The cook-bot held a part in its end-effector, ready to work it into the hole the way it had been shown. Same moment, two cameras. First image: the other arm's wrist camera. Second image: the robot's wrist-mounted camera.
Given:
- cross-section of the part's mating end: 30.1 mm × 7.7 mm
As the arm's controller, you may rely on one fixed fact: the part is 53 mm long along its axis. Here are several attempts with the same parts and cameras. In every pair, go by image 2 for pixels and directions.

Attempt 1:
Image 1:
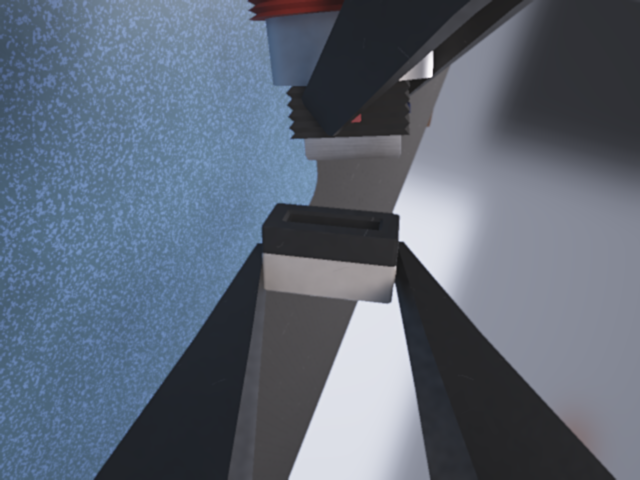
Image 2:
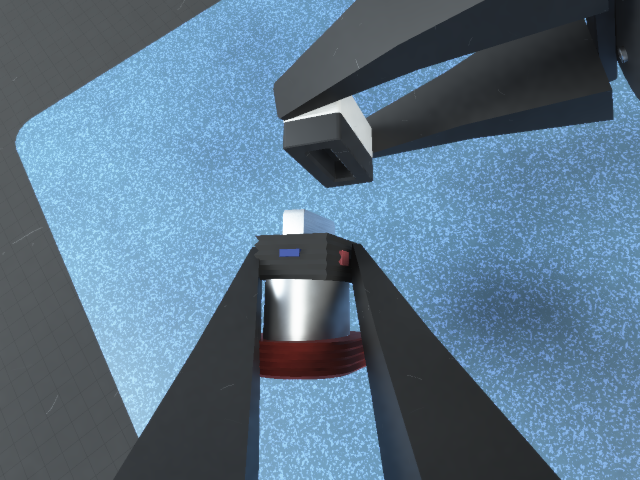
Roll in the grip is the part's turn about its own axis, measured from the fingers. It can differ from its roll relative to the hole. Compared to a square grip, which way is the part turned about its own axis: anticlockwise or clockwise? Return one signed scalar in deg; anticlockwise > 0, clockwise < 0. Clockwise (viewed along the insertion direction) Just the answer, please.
25

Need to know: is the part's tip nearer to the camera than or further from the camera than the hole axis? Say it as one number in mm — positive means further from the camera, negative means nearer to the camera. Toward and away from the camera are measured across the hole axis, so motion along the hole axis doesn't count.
-2

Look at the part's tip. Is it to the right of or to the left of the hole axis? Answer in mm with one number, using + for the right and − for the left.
-8

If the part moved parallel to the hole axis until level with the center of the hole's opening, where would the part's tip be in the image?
(310, 164)

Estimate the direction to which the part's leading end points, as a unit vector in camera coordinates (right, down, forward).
[0.01, -0.99, 0.11]

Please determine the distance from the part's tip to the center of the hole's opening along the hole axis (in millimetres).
20

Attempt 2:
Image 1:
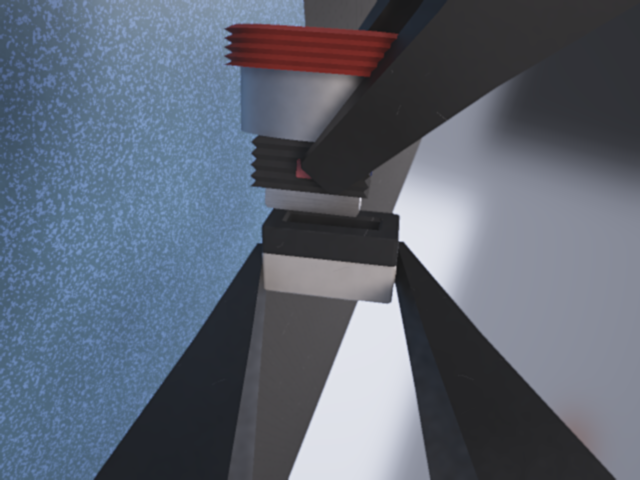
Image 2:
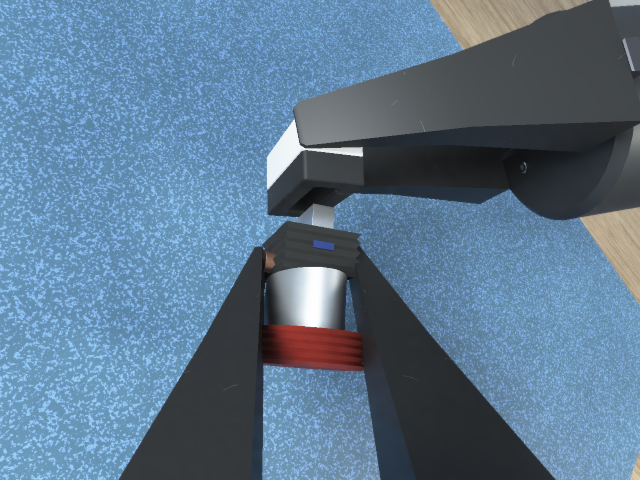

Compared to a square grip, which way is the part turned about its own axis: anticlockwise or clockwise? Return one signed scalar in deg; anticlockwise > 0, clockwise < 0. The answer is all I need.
-16

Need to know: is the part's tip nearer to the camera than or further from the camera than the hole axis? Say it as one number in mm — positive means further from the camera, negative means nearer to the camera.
7

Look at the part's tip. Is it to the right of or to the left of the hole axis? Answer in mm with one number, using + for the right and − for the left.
-1

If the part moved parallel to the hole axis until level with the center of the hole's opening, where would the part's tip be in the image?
(309, 207)

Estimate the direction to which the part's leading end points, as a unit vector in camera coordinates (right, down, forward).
[0.08, -0.96, 0.27]

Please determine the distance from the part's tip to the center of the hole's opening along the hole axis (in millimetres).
4

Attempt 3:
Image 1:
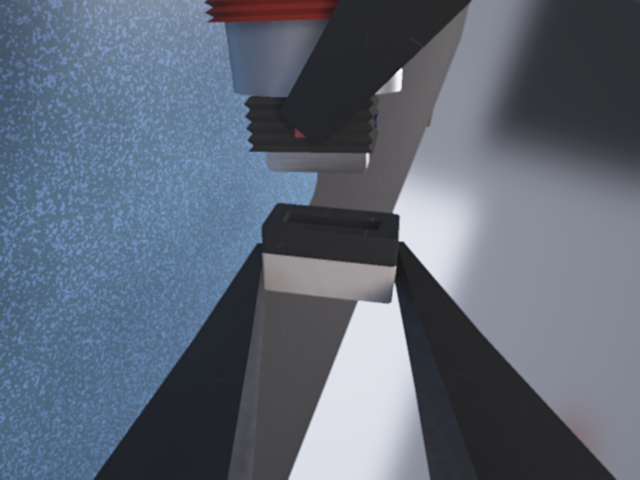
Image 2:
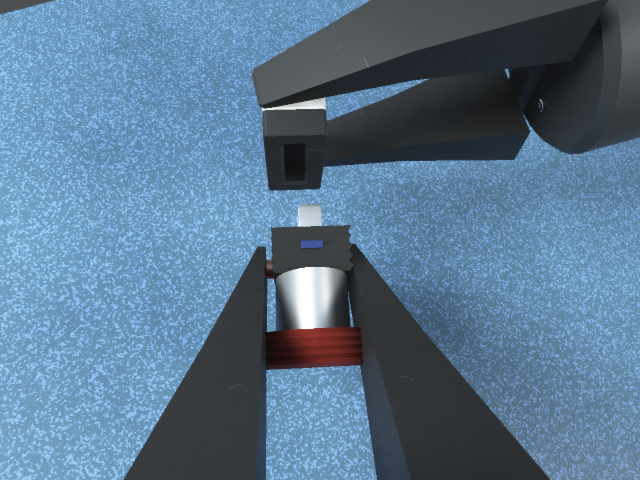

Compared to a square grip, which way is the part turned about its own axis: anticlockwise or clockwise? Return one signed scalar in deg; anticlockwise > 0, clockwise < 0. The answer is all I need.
0

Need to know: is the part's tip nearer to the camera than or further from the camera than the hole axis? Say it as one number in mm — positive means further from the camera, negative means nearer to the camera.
5

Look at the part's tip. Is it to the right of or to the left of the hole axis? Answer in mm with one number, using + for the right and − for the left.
4

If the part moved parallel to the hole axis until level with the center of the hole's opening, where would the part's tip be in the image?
(305, 171)

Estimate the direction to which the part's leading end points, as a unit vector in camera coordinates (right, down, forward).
[-0.05, -0.97, 0.25]

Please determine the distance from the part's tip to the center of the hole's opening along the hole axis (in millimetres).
18

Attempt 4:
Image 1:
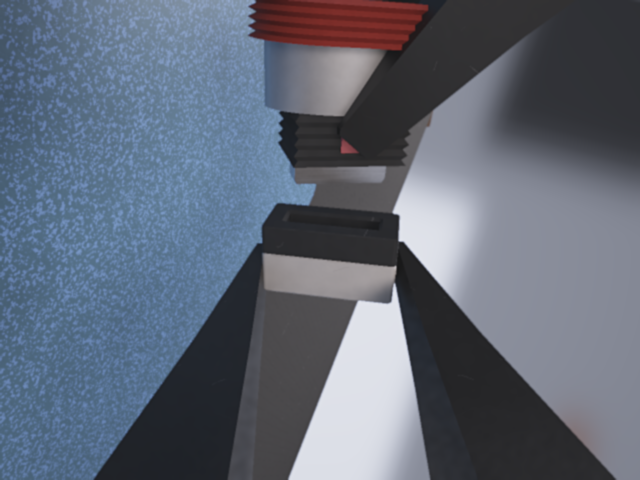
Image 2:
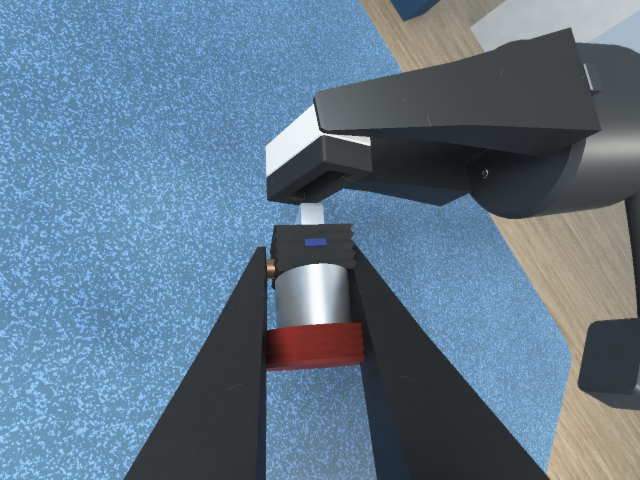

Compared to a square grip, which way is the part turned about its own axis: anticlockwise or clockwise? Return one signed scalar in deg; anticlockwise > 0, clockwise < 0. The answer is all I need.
-5

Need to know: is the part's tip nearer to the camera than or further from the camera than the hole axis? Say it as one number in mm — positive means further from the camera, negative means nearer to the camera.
-3

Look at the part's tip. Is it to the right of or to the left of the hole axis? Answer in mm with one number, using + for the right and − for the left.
-4

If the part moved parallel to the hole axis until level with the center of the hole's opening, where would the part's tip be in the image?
(305, 185)

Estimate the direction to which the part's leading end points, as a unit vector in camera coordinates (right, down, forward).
[-0.07, -0.96, 0.28]

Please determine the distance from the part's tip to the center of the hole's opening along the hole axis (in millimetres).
12

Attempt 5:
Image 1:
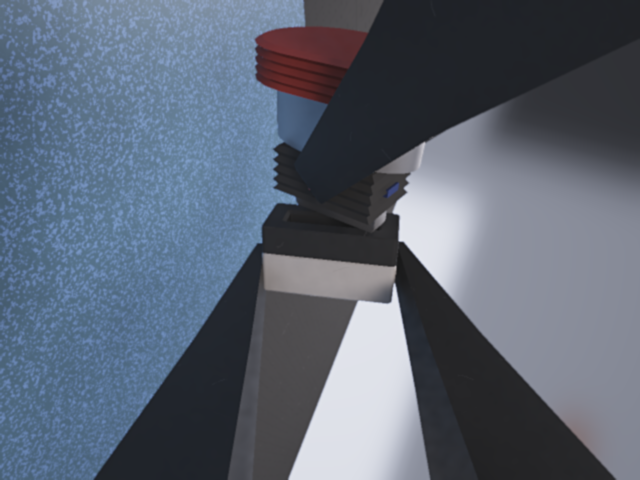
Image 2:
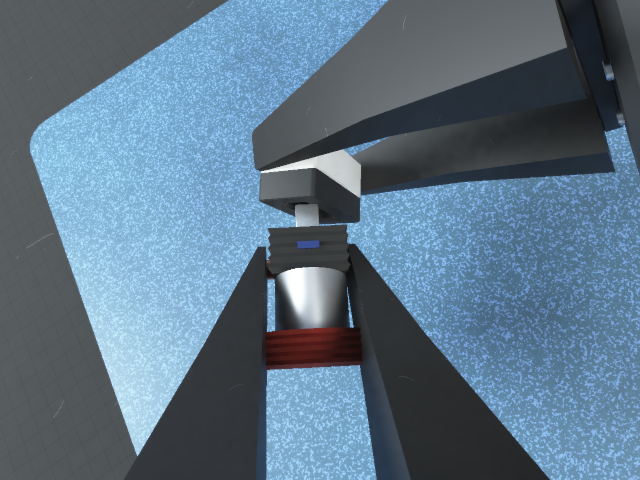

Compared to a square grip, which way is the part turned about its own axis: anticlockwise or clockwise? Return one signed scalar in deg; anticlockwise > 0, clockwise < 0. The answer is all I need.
4

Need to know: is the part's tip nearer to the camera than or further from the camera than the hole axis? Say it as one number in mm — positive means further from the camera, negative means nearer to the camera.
-1

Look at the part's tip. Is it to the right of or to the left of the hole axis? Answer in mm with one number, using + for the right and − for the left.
-2

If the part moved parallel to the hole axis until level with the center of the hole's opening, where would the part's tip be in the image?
(308, 212)

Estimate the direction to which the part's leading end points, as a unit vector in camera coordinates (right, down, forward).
[-0.05, -0.97, 0.25]

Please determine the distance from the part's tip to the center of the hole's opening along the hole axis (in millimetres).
2
